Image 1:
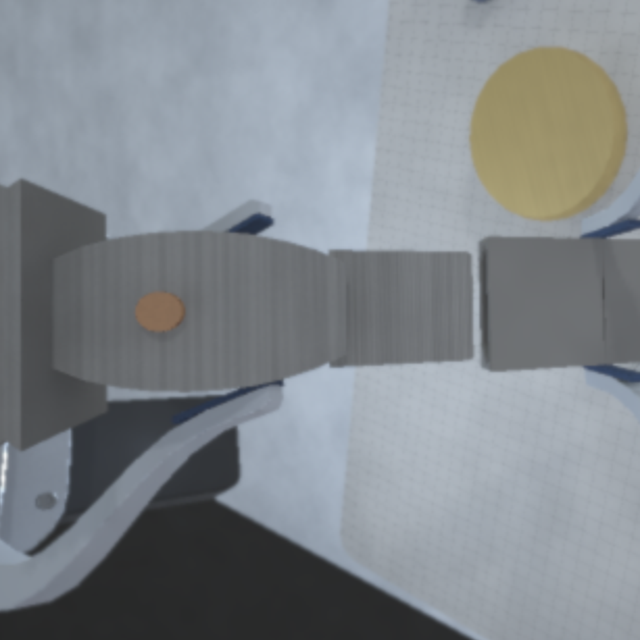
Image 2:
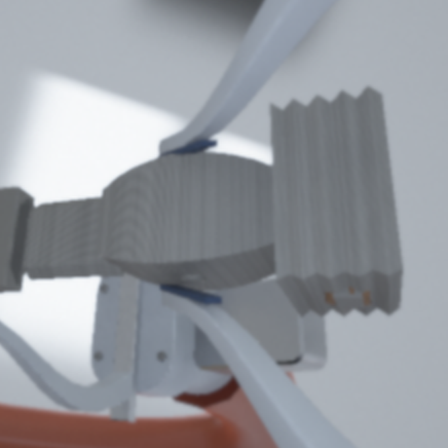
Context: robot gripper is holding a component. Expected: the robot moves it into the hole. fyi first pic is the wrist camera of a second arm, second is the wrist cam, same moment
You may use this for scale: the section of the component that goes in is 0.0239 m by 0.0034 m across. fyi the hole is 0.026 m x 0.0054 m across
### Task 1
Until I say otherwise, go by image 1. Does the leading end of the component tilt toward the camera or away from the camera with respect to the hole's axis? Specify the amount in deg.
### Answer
0 deg
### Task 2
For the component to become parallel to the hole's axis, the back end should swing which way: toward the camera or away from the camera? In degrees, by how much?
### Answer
0 deg
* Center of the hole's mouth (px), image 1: x=483, y=304
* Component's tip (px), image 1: x=471, y=306
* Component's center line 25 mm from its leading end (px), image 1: x=352, y=308
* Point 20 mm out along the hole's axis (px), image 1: x=391, y=306
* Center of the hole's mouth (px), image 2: x=21, y=238
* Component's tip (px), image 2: x=30, y=239
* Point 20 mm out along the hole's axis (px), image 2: x=82, y=233
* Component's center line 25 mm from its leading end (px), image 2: x=108, y=232
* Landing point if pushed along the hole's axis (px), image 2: x=21, y=240
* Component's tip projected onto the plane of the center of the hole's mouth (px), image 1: x=484, y=305
